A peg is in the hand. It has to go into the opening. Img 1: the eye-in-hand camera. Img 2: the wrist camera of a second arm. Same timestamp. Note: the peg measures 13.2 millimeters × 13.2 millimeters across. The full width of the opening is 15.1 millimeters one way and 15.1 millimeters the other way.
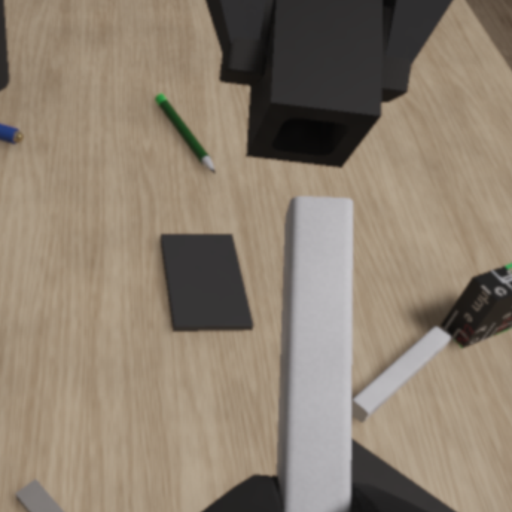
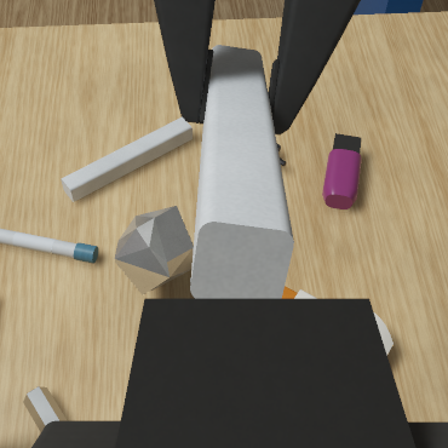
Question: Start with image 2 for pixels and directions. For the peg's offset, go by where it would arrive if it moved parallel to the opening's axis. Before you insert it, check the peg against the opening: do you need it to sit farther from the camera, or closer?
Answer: Farther
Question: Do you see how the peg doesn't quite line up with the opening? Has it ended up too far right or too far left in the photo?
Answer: It's ended up too far left.
